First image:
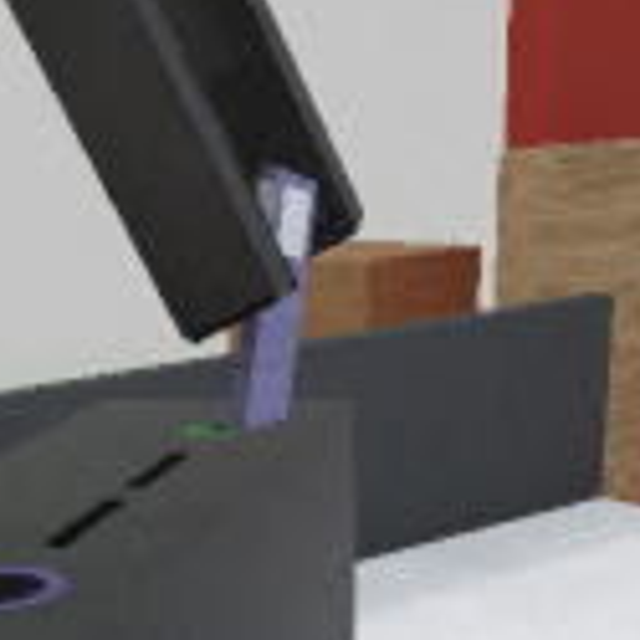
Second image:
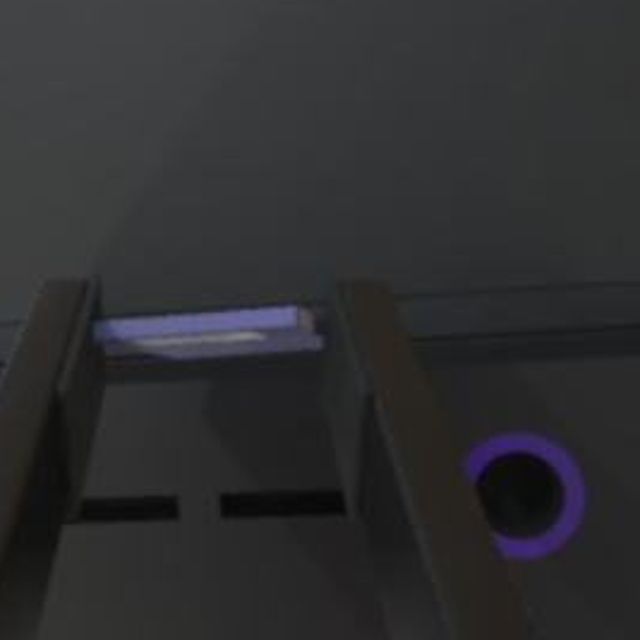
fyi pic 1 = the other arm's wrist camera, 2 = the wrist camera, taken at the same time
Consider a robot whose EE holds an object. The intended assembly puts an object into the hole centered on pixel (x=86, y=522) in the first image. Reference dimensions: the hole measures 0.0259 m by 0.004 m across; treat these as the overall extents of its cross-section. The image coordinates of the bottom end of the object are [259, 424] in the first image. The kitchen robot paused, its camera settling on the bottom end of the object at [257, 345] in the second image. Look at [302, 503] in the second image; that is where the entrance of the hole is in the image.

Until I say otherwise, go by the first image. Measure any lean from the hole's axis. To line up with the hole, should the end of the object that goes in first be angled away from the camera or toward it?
away

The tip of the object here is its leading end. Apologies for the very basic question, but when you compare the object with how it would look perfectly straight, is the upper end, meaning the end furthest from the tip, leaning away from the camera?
Yes

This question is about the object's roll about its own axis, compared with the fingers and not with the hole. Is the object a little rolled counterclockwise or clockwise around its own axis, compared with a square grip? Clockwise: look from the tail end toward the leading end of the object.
Counterclockwise

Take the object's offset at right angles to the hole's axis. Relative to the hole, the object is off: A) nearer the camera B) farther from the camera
A

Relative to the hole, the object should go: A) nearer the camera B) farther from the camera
B

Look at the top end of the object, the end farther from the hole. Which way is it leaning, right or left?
Right

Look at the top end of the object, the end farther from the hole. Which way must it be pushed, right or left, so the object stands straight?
Left

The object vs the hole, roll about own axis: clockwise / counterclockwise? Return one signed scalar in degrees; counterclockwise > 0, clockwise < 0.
0

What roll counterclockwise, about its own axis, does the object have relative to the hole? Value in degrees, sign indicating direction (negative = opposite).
0
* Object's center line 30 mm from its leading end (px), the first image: [289, 191]
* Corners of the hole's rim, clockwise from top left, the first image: [38, 546], [104, 499], [128, 500], [65, 546]
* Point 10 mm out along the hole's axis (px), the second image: [299, 519]
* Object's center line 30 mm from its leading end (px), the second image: [193, 326]
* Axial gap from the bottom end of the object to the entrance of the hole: 13 mm
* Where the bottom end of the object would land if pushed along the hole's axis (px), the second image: [265, 340]
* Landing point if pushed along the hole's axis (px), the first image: [262, 518]

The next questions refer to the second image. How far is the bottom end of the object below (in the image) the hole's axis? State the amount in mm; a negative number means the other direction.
-25

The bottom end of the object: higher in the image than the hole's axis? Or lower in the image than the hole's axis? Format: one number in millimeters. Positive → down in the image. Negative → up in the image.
-25

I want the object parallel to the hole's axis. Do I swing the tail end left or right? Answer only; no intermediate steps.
Right

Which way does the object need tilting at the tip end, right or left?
Left
